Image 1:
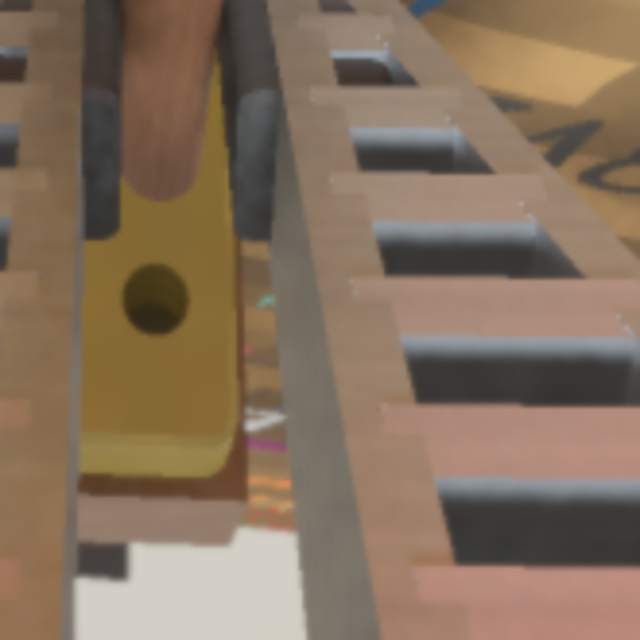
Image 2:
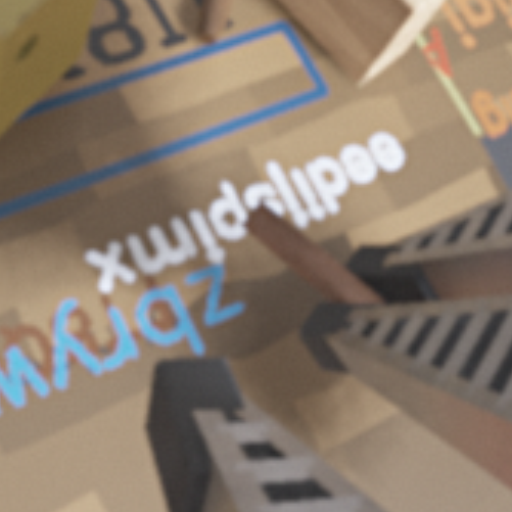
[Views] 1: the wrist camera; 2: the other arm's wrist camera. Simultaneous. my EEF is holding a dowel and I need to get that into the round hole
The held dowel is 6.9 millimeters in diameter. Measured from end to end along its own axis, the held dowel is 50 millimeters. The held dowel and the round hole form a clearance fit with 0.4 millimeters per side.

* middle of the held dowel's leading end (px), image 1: (159, 159)
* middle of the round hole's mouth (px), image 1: (155, 299)
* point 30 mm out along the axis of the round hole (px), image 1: (162, 218)
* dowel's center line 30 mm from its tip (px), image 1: (170, 11)
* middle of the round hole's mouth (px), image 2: (26, 48)
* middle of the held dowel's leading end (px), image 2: (250, 211)
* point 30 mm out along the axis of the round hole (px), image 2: (137, 135)
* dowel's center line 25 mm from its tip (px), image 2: (344, 291)
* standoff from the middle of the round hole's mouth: 57.9 mm
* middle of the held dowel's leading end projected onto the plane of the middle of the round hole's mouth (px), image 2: (31, 37)
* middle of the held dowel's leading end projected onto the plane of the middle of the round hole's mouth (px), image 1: (147, 331)

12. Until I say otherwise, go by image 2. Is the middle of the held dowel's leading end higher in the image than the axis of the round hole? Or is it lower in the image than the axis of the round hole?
higher

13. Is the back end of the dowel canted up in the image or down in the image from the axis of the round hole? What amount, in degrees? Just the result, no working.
0°

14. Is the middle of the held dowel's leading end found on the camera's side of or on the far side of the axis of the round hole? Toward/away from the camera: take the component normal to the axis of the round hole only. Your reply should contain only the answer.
camera's side

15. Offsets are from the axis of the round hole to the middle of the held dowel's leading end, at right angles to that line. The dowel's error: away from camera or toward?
Toward the camera.
